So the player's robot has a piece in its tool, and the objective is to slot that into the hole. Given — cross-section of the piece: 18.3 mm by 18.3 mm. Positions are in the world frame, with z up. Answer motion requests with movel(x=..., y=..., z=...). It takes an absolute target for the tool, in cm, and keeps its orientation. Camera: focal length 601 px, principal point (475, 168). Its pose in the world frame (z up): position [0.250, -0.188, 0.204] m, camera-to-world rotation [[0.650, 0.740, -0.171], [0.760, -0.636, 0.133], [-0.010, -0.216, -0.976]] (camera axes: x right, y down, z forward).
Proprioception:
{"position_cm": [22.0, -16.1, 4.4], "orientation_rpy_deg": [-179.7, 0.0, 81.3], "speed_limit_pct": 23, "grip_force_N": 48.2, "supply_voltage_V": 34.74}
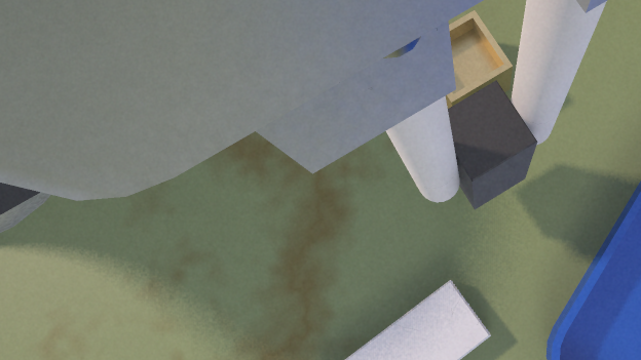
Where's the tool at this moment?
[22.0, -16.1, 4.4]
